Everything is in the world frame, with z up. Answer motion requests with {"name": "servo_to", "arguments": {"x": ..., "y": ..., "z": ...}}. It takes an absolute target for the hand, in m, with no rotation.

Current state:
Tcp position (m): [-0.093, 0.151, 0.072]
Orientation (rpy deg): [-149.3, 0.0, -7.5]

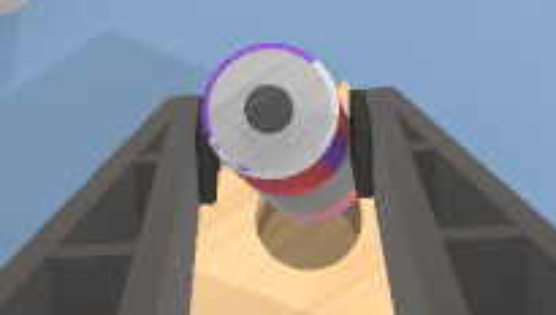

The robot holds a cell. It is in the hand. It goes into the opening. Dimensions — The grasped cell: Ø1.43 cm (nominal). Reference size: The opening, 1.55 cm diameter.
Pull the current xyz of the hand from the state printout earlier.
[-0.093, 0.151, 0.072]
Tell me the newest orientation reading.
[-149.3, 0.0, -7.5]
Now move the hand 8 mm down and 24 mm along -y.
{"name": "servo_to", "arguments": {"x": -0.093, "y": 0.127, "z": 0.064}}
